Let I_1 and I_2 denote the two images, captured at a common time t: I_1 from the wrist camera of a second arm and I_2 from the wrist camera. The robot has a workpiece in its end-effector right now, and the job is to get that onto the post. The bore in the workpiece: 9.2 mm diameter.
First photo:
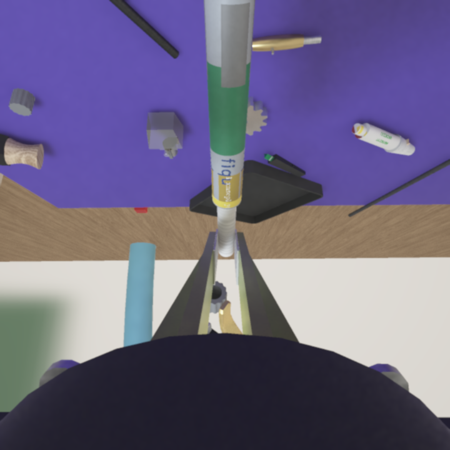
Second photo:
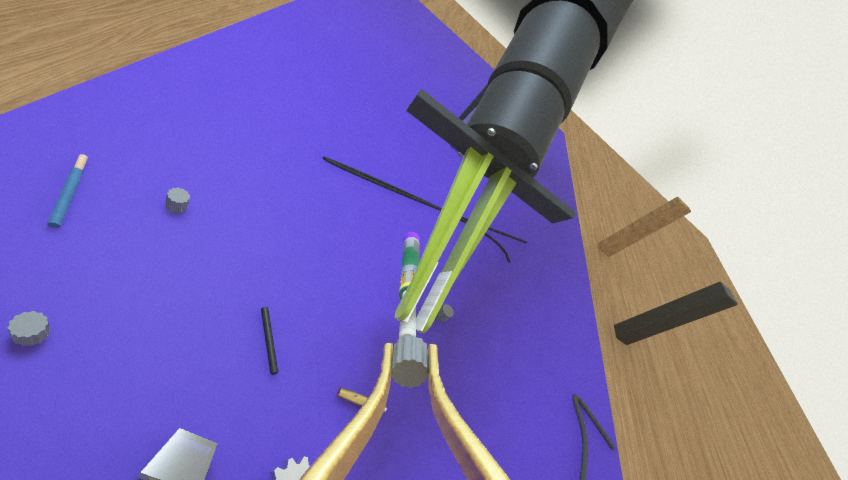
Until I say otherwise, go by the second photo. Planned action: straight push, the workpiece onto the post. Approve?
No. Shift the workpiece 2 mm to the left and 15 mm further from the camera. Then push it straight on.
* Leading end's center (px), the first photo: (214, 292)
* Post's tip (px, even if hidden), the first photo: (226, 251)
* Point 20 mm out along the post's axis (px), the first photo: (225, 268)
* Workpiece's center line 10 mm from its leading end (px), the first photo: (214, 299)
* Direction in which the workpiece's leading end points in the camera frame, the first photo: [0.01, -0.64, -0.77]
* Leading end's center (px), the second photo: (410, 349)
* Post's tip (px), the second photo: (407, 338)
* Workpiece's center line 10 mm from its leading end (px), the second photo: (410, 365)
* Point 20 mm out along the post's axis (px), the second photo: (406, 366)
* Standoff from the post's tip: 25 mm
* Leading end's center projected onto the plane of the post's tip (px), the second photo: (411, 315)
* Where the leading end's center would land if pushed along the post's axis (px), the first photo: (213, 271)
